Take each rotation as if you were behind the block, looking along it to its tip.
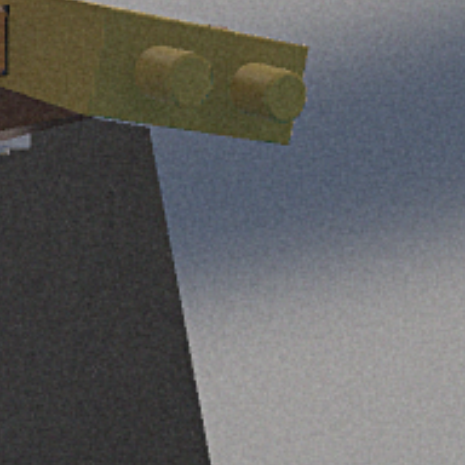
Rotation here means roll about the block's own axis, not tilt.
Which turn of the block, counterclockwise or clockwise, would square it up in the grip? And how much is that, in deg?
Clockwise, 5 degrees
